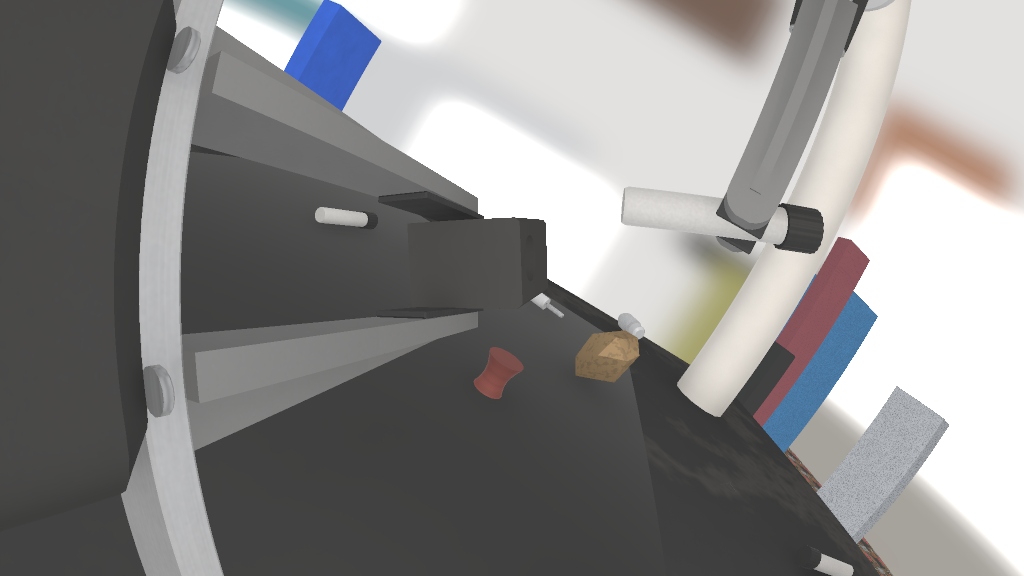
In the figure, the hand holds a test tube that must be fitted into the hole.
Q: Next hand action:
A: Swing the test tube's back end 7° up in the image and 6° closer to the camera, pivoting on its leading end. Move the test tube 13.1 mm down in the image. Then slide it straight in.

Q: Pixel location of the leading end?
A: x=623, y=205

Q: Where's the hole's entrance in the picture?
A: x=530, y=258

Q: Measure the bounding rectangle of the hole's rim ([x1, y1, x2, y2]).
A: [524, 235, 535, 281]

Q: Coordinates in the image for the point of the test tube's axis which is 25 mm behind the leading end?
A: x=717, y=216

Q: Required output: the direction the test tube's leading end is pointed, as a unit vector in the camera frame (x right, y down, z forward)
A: [-0.98, -0.10, 0.16]

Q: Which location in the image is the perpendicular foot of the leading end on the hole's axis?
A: x=624, y=256

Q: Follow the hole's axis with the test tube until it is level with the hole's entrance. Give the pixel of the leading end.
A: x=528, y=208

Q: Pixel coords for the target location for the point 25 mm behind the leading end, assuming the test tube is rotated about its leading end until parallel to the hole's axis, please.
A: x=720, y=204

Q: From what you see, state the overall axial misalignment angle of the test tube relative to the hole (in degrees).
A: 9
